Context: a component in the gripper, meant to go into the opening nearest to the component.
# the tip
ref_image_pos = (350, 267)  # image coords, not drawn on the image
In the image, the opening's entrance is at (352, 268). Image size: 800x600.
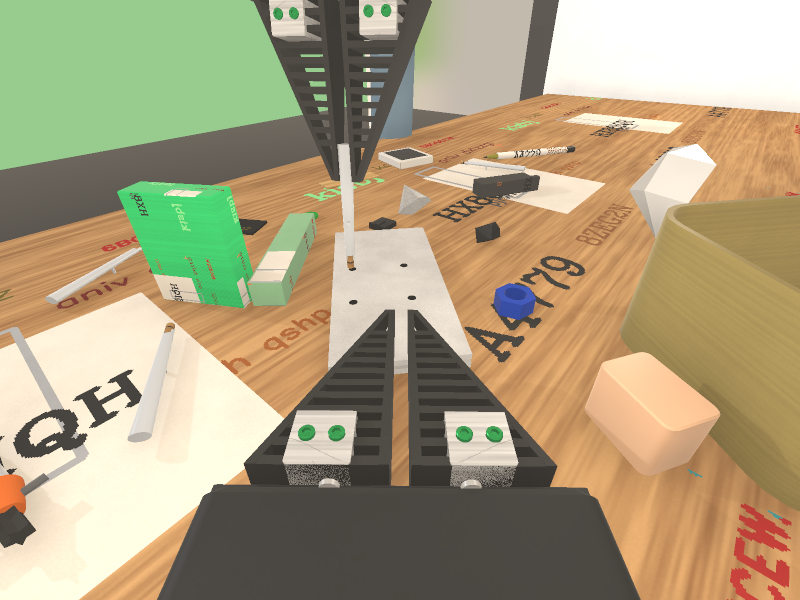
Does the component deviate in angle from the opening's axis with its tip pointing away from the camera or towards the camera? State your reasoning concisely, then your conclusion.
If it were straight, the component would be seen about 60° from end-on
It's seen about 66° from end-on
Its tail end leans 66 - 60 = 6° away from the camera, so its tip points towards the camera
So: towards
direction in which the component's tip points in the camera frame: [-0.02, 0.88, 0.48]
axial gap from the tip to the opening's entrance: 2.0 mm
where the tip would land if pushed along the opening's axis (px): (350, 269)
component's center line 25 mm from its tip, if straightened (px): (346, 230)
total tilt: 6 degrees
